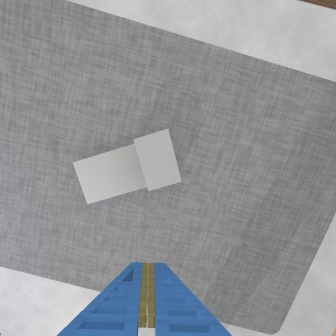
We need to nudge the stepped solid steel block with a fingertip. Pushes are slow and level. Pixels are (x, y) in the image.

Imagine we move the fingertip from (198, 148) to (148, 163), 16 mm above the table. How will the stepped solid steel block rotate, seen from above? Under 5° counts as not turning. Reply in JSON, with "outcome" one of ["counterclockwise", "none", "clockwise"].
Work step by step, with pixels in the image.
In the image, it goes mostly left.
The center of mass is at (141, 165).
The push's line passes through the center of mass.
Pushing left, through the center of mass, slides it with almost no turn.
Answer: {"outcome": "none"}
